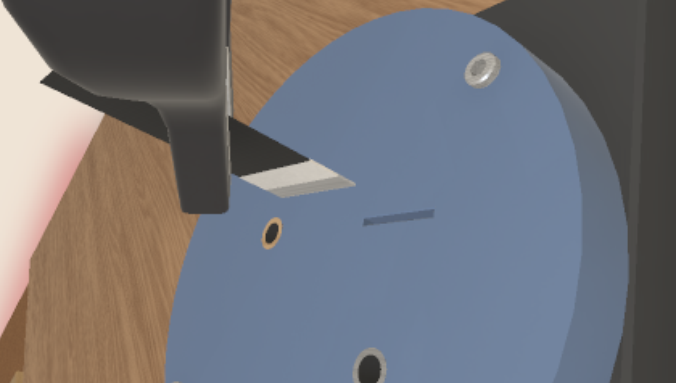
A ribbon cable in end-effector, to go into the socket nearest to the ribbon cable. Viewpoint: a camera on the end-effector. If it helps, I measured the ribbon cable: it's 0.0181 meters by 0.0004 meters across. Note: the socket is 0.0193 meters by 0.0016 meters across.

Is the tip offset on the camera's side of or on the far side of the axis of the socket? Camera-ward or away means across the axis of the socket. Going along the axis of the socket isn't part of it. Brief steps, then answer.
Tip at [316, 191], socket at [395, 217]
Gap along the axis ≈ 25.7 mm
Pushed straight in, it lands at [418, 238]
Its miss has a component of 30.0 px towards the camera
Scale that way ≈ 3.56 px/mm
Offset = 30.0 / 3.56 = 8.4 mm
=> Camera's side
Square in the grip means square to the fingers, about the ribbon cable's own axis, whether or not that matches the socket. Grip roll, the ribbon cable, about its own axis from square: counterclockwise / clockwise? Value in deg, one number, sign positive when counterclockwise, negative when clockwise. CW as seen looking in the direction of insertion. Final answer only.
-24
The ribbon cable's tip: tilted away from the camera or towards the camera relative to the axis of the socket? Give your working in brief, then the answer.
If it were straight, the ribbon cable would be seen about 56° from end-on
It's seen about 53° from end-on
Its back end leans 56 - 53 = 3° towards the camera, so its tip points away from the camera
=> Away
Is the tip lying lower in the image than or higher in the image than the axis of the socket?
Lower
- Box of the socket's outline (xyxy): [361, 208, 433, 224]
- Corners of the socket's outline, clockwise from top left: [363, 218], [433, 208], [432, 216], [361, 224]
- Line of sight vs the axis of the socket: 49°
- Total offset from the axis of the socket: 8.6 mm
